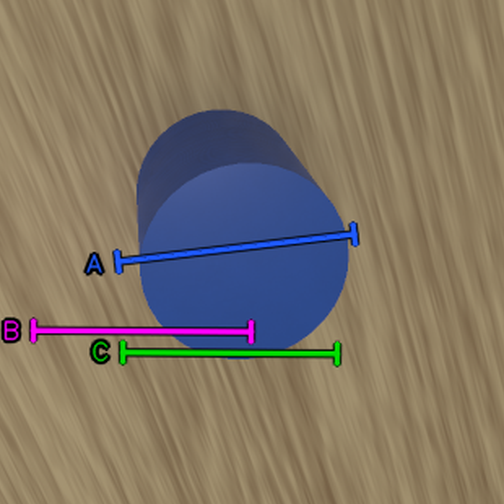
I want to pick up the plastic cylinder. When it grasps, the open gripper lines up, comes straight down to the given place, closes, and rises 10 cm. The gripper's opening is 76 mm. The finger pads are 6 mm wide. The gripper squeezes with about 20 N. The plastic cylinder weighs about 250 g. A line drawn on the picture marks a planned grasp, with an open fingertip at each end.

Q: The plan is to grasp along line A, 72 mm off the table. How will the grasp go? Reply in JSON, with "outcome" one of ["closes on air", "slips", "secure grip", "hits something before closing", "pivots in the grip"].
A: {"outcome": "secure grip"}
